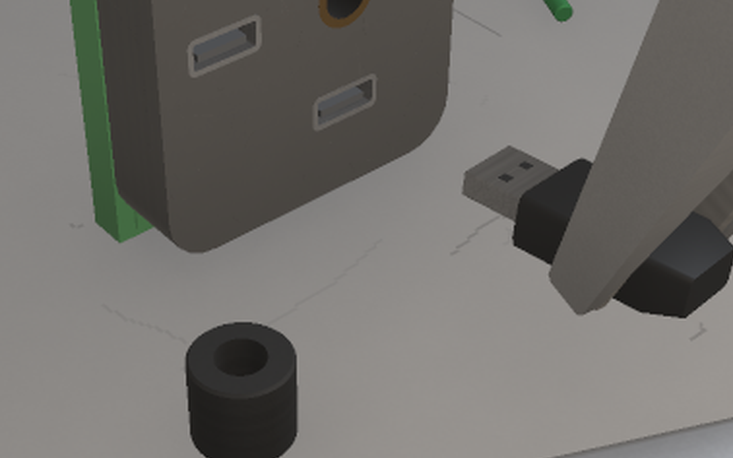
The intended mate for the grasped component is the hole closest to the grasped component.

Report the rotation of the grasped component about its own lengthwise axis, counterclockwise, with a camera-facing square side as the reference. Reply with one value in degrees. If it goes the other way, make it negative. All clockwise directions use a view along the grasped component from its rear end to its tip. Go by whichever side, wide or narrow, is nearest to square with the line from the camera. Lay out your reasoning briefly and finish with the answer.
Across its tip, its midline runs from (483, 181) to (487, 157)
Square to the camera, that would run from (478, 181) to (491, 156)
So it's rolled about 36° counterclockwise
Answer: 36
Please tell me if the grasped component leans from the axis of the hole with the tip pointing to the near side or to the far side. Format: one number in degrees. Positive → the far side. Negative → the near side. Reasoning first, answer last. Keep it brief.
If it were straight, the grasped component would be seen about 56° from end-on
It's seen about 63° from end-on
Its rear end leans 63 - 56 = 7° to the far side, so its tip points to the near side
Answer: -7
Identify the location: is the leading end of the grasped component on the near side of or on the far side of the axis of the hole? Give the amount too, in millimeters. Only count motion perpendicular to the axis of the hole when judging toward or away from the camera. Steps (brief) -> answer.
Tip at (485, 169), hole at (345, 102)
Gap along the axis ≈ 32.8 mm
Pushed straight in, it lands at (353, 81)
Its miss has a component of 4.5 px to the near side
Scale that way ≈ 3.69 px/mm
Offset = 4.5 / 3.69 = 1.2 mm
Answer: Near side, 1.2 mm
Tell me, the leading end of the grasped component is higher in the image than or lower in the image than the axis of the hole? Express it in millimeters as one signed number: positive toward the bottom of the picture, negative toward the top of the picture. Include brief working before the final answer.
Tip at (485, 169), hole at (345, 102)
Gap along the axis ≈ 32.8 mm
Pushed straight in, it lands at (353, 81)
Its miss has a component of 22.0 px toward the top of the picture
Scale that way ≈ 5.83 px/mm
Offset = 22.0 / 5.83 = 3.8 mm
Answer: -3.8
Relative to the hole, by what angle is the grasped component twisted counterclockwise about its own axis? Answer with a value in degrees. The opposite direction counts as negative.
-6
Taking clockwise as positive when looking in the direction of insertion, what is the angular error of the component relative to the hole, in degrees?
6°
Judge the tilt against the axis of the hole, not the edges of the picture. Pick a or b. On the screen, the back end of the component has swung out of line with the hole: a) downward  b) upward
b
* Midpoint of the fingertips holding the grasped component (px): (631, 266)
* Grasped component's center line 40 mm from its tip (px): (700, 278)
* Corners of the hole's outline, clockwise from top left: (317, 103), (372, 78), (371, 101), (317, 126)
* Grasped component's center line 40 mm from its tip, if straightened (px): (675, 295)
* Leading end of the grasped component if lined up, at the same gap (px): (475, 191)
